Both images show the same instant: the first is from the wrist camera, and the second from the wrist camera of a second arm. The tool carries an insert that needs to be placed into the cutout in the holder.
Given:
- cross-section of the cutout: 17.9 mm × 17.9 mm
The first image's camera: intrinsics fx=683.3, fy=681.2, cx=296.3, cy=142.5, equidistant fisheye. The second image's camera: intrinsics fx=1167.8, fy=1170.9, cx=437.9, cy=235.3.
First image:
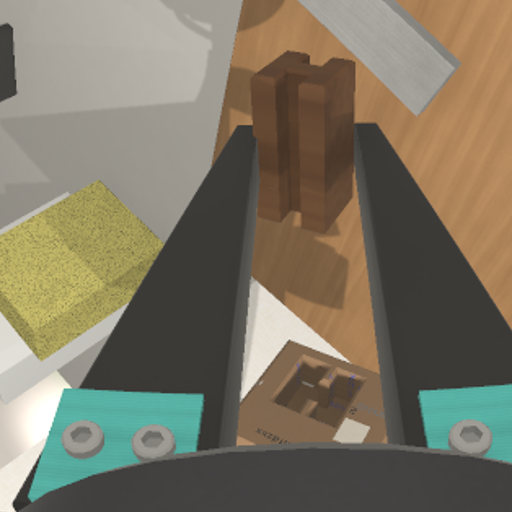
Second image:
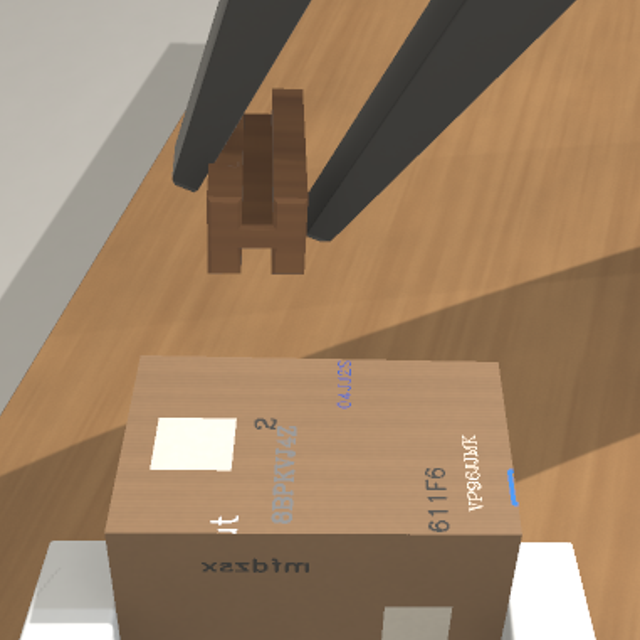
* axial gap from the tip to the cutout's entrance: 54.9 mm
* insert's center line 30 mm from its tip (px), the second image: (257, 135)
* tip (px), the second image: (256, 239)
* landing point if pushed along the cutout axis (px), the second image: (229, 510)
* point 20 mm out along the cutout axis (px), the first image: (323, 338)

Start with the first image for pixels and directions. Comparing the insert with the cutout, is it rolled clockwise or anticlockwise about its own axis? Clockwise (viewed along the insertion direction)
anticlockwise

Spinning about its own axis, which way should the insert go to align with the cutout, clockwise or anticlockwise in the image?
It should go clockwise.
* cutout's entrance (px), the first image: (318, 389)
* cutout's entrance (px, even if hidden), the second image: (291, 496)
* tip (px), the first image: (306, 209)

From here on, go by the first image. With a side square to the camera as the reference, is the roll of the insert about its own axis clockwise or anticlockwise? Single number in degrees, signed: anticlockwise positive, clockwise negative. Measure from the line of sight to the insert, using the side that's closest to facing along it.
-25
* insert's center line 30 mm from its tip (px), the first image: (304, 86)

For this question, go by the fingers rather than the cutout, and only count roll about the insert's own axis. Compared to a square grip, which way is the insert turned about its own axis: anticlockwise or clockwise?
clockwise
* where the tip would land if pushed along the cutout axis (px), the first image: (297, 372)

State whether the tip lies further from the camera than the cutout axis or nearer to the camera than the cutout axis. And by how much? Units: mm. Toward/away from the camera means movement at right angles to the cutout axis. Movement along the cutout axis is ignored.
further, 5.7 mm

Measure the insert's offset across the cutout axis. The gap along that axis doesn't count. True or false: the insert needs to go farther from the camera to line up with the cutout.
False

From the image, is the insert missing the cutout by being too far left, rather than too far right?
Yes
